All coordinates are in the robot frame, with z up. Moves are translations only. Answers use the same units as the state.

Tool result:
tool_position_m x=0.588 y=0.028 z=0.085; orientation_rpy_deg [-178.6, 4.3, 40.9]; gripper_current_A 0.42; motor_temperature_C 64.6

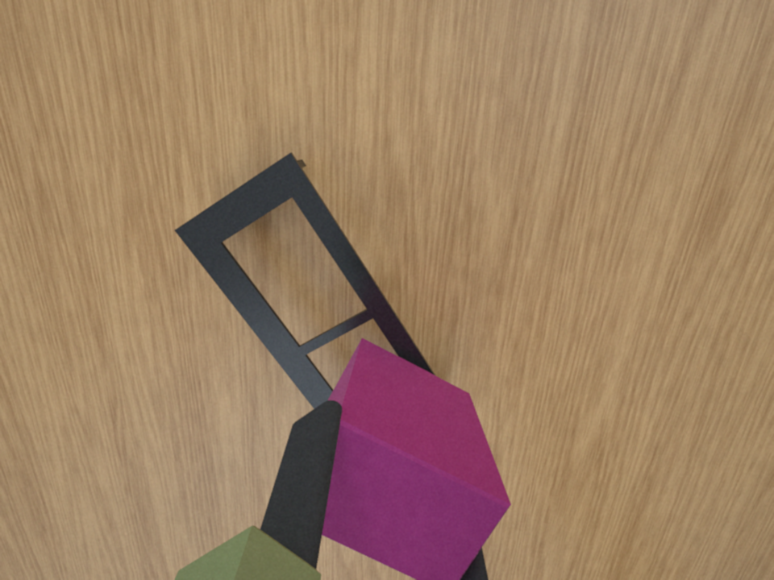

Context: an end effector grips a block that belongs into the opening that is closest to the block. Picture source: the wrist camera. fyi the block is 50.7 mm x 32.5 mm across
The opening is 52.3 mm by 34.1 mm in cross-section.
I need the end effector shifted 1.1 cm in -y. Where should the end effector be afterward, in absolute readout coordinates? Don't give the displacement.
x=0.588 y=0.017 z=0.085
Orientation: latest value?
[-178.6, 4.3, 40.9]
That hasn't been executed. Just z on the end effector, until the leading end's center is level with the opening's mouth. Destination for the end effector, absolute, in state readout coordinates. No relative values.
x=0.588 y=0.028 z=0.079
